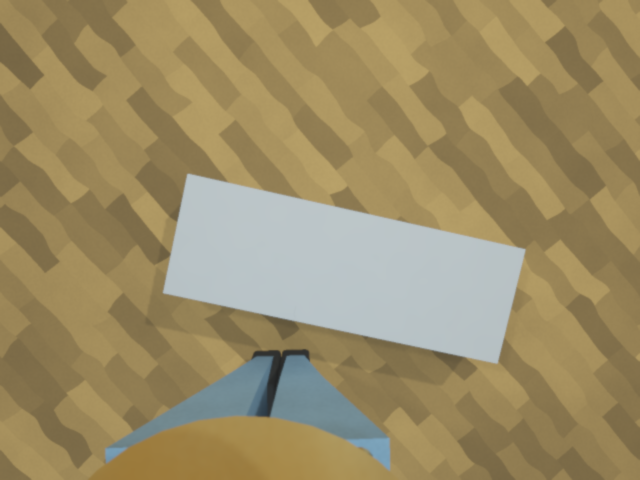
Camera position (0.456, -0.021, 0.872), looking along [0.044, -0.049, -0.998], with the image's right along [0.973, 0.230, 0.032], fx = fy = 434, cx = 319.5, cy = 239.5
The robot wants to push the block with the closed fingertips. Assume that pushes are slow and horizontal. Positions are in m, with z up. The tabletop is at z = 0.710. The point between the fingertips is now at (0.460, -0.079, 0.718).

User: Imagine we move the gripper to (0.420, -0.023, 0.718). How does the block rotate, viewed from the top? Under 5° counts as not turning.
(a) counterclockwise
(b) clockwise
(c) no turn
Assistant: b

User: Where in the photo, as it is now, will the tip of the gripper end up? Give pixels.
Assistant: (207, 195)

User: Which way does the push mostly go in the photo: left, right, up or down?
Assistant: up

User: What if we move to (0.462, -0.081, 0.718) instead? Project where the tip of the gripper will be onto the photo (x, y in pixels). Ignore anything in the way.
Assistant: (284, 379)
